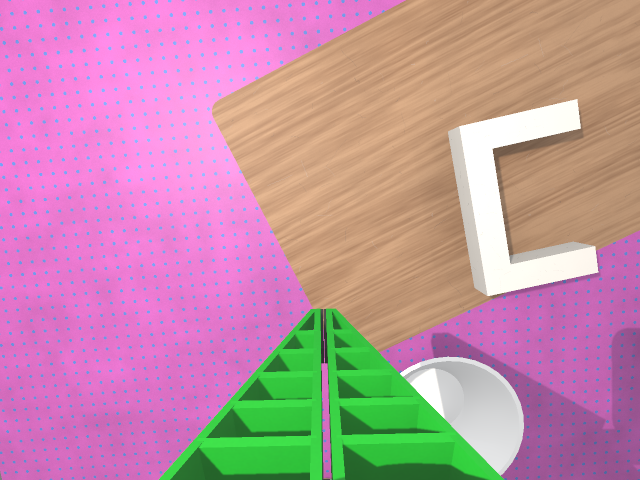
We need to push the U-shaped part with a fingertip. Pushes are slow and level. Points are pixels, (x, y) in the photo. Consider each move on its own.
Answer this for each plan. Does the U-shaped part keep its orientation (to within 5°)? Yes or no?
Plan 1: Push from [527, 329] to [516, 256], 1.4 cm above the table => Yes
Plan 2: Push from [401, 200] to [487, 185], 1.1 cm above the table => No
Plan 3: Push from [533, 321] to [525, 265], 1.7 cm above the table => Yes
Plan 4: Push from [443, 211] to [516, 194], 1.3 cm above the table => No
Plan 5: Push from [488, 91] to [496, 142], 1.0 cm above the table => Yes
